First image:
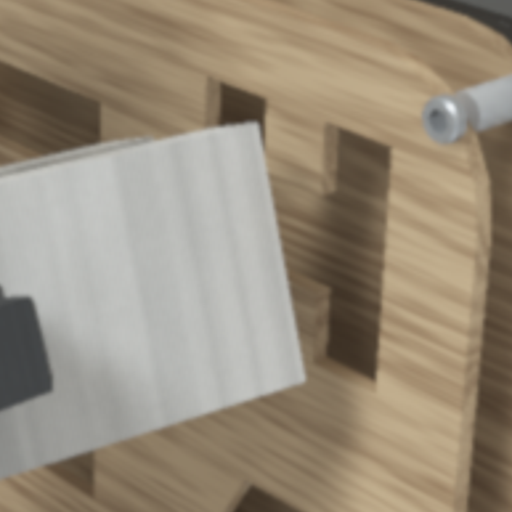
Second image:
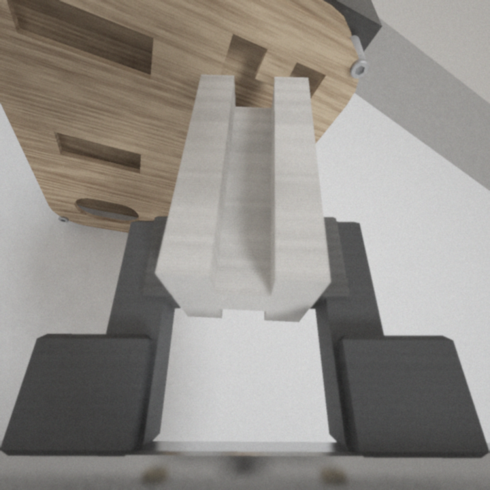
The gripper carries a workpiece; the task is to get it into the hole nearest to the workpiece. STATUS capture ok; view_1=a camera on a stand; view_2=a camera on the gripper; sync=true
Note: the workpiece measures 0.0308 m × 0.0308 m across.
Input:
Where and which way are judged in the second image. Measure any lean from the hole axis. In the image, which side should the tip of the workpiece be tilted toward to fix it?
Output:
Left

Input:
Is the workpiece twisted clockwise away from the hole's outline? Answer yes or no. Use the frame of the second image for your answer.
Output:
No

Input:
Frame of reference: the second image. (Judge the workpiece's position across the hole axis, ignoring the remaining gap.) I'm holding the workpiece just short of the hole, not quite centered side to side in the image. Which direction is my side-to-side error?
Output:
Leftward.

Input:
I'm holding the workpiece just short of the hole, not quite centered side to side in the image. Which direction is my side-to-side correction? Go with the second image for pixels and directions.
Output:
Rightward.

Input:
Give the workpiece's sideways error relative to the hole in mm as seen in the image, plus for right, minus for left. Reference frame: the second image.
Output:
-2.9 mm

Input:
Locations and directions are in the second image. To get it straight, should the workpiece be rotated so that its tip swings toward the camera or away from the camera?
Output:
Toward the camera

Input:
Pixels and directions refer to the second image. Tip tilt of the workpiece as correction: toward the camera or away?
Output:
As correction, the tip should be tilted 3° toward the camera.

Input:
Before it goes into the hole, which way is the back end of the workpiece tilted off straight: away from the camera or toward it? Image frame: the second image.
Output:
The back end is tilted 3° toward the camera.
